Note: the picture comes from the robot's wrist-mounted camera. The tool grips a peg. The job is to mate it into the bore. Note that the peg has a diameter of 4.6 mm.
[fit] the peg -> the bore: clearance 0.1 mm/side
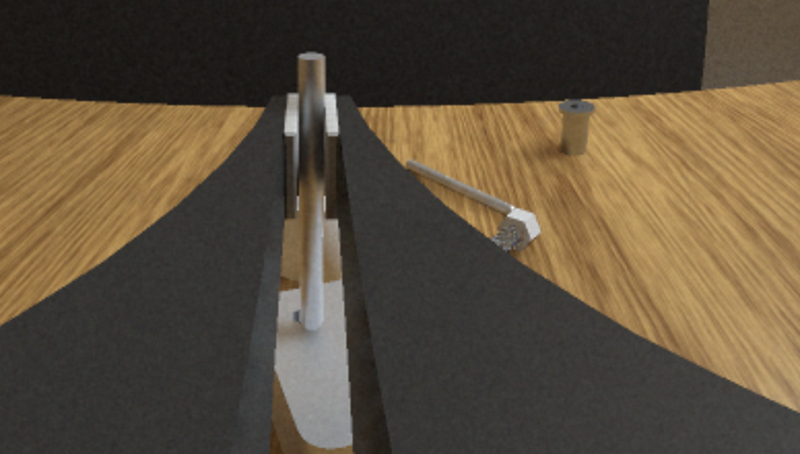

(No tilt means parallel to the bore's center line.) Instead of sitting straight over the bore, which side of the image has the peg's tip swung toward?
Left
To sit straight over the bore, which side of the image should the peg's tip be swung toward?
Right
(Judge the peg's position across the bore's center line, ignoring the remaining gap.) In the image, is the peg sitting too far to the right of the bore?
Yes
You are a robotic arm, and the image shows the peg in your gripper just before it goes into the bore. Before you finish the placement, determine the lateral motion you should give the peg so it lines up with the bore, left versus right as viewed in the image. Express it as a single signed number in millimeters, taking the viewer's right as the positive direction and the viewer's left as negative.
-2 mm
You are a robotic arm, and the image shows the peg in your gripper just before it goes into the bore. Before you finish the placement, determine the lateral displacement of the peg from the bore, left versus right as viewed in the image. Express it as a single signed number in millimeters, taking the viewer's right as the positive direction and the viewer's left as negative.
+2 mm
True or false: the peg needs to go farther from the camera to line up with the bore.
True
